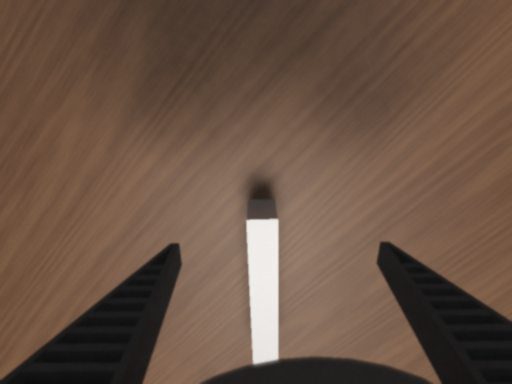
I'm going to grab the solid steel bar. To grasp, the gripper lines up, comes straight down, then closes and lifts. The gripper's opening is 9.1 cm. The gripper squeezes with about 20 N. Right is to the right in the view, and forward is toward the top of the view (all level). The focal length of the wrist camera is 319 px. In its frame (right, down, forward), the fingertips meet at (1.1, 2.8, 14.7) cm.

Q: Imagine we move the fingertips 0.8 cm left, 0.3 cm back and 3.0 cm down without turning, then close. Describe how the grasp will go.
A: The fingers miss it, and close on air.

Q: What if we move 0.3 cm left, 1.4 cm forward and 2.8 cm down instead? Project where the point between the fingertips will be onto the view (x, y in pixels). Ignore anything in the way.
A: (270, 199)

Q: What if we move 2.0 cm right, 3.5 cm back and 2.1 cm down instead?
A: (310, 284)
